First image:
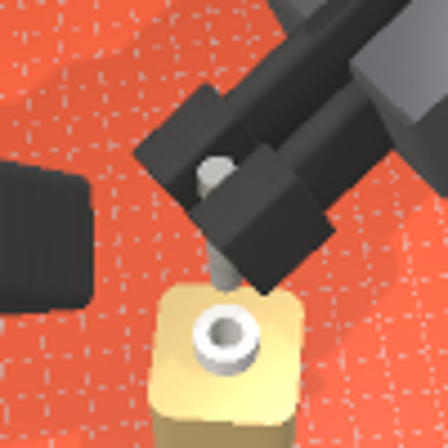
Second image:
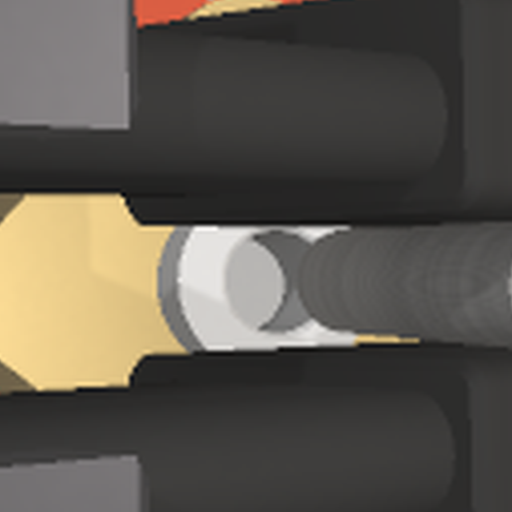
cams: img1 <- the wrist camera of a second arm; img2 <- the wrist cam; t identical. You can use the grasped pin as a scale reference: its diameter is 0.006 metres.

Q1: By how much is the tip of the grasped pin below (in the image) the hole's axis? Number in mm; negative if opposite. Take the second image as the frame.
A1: 0.5
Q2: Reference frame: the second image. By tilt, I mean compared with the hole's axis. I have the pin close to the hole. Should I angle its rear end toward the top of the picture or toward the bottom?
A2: Top
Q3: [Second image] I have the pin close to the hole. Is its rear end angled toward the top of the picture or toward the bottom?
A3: Bottom
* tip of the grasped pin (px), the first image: [226, 278]
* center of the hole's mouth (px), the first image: [225, 332]
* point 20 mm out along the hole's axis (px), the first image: [224, 276]
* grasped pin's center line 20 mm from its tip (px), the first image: [220, 213]
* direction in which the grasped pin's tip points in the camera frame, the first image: [0.08, 0.43, 0.90]
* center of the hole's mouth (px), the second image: [278, 281]
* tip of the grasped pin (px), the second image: [348, 280]
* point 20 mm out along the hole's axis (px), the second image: [373, 272]
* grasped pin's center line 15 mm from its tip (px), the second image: [441, 283]
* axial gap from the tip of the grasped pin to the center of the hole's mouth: 18.1 mm
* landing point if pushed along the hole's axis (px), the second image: [265, 288]
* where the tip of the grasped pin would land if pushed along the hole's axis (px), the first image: [228, 328]
